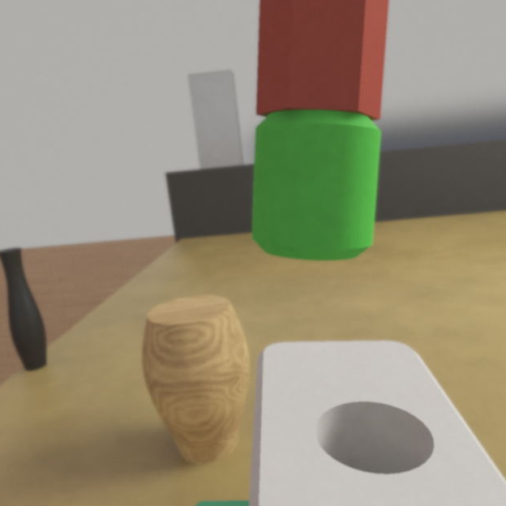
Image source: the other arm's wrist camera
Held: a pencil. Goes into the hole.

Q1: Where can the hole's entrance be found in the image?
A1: (373, 433)

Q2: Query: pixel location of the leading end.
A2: (310, 252)

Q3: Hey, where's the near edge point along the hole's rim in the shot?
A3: (376, 473)

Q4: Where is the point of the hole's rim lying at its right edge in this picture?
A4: (433, 438)

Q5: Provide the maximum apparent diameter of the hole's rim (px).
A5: 120 px

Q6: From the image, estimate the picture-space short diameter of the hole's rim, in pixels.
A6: 70 px

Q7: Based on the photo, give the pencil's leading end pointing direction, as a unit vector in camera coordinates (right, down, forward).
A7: [-0.04, 0.99, 0.16]

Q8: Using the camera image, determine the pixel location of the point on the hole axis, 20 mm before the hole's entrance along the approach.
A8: (382, 214)

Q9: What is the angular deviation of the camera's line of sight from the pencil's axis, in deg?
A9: 81.0°

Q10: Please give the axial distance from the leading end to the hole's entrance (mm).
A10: 17.1 mm

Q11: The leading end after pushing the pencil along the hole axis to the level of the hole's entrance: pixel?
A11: (309, 438)

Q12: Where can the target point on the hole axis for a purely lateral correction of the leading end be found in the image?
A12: (381, 249)

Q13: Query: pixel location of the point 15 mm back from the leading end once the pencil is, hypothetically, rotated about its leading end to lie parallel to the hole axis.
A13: (312, 52)

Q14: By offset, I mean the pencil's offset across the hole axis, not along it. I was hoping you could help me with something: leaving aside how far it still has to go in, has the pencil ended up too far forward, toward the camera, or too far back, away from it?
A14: forward

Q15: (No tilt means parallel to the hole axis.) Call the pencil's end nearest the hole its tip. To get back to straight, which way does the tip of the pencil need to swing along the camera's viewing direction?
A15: Away from the camera

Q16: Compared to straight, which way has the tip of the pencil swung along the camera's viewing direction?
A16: Toward the camera

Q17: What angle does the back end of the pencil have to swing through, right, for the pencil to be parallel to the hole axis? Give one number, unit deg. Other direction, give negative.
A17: -2.2

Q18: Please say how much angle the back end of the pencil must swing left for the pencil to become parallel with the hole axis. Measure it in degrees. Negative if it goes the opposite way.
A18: 2.2
